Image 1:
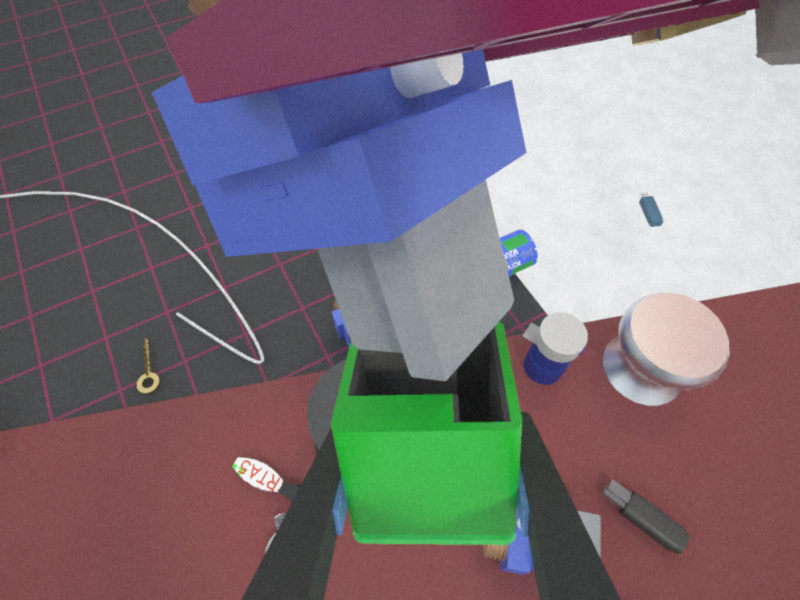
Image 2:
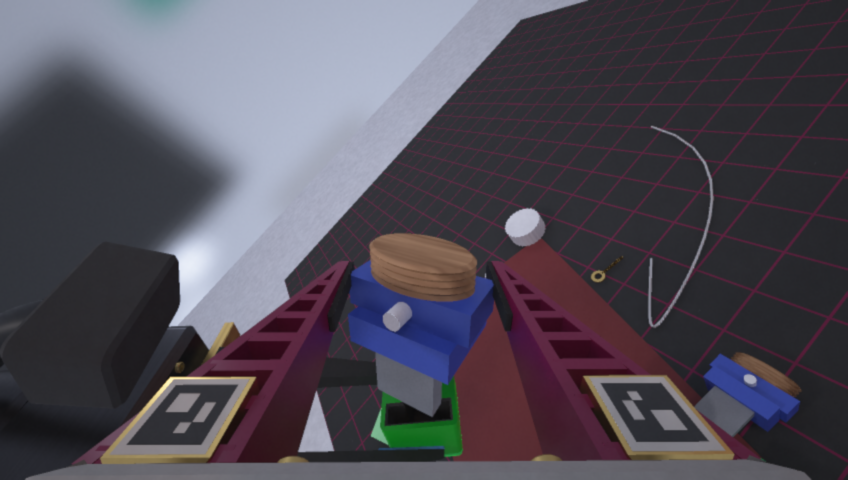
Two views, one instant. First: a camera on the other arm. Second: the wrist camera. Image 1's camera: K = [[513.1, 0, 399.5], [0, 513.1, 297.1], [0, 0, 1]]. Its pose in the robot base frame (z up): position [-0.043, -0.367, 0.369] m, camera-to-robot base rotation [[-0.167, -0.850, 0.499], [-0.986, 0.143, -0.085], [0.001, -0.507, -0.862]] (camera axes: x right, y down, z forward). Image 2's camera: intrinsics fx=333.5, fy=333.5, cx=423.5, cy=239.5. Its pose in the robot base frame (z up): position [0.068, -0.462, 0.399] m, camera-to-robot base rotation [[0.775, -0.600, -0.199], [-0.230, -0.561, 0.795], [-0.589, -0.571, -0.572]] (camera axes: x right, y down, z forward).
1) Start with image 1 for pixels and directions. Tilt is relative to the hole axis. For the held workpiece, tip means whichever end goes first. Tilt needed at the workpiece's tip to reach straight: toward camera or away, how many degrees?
Away, 9°

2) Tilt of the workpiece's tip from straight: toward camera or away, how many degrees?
Toward, 9°

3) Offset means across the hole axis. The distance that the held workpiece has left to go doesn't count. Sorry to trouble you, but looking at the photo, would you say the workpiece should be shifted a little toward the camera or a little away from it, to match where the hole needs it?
toward

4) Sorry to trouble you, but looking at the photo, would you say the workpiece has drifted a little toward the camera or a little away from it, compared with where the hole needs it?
away

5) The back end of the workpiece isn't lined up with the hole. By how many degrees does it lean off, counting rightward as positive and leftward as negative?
-12°

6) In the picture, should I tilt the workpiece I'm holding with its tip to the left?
Yes

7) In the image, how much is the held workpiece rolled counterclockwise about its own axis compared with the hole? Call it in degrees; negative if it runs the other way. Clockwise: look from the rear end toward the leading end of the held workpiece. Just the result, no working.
-31

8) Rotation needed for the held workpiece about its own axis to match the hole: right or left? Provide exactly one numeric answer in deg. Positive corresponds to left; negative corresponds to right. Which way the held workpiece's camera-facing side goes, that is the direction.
-31

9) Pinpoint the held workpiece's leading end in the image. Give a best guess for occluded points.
(424, 337)

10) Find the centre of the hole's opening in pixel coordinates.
(426, 369)

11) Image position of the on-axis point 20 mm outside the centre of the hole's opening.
(420, 280)

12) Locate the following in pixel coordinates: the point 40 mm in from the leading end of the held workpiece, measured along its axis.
(359, 130)

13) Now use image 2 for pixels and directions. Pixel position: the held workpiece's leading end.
(420, 381)

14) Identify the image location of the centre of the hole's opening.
(418, 389)

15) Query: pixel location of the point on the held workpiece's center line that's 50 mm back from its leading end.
(420, 285)

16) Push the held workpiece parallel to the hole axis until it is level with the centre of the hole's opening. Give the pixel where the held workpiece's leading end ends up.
(422, 389)

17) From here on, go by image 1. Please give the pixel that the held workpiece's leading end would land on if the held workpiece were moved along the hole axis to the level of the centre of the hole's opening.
(425, 362)

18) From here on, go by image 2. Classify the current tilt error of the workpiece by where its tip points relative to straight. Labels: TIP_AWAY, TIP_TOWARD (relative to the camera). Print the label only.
TIP_TOWARD

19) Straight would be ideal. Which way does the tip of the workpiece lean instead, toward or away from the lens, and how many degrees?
Toward the lens, 10°
